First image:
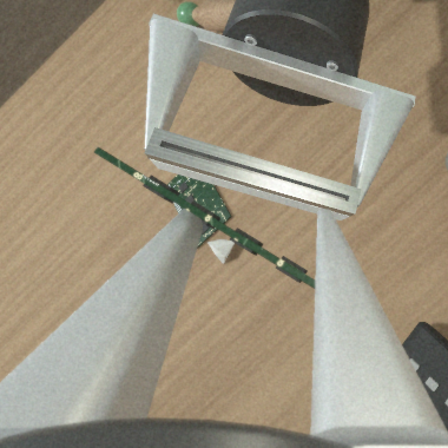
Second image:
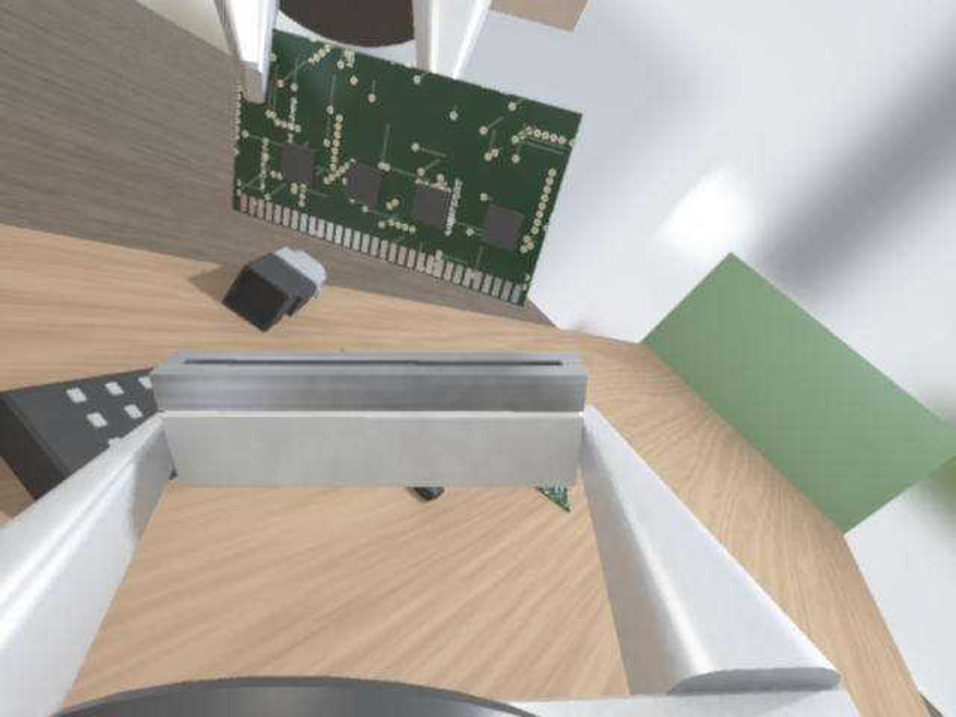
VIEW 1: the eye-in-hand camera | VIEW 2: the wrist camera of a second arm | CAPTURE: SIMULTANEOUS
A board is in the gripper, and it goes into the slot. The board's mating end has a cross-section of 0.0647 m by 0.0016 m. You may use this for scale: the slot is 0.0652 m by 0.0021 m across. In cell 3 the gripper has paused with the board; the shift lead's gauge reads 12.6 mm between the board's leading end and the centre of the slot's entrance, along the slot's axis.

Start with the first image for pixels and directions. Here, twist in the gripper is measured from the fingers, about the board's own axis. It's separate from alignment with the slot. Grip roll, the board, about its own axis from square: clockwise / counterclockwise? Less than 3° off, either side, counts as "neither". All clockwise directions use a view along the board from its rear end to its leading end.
clockwise
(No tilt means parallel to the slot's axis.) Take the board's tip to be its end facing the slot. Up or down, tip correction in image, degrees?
Up 4°
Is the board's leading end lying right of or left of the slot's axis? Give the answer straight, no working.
left
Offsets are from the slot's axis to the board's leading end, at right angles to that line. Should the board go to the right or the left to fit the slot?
It should go to the right.
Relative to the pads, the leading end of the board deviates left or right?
right
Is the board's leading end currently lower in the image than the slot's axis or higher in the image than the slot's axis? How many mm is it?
24 mm lower
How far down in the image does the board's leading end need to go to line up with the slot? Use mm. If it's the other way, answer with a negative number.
-24
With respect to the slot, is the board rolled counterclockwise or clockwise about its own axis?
clockwise
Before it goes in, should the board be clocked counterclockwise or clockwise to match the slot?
counterclockwise
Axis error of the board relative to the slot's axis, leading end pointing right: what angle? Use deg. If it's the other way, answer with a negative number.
+13
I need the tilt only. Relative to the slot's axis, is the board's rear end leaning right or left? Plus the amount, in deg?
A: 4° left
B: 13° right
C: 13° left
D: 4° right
C
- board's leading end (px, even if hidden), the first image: [246, 241]
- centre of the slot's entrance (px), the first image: [257, 172]
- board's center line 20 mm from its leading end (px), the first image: [229, 231]
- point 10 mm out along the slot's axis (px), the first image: [259, 165]
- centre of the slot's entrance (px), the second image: [374, 362]
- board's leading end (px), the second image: [373, 255]
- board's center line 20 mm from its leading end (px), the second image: [390, 153]
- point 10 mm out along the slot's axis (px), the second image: [369, 308]
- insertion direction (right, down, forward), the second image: [-0.01, 0.90, 0.43]
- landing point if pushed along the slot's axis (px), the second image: [377, 314]
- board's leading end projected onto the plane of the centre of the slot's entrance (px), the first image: [246, 243]
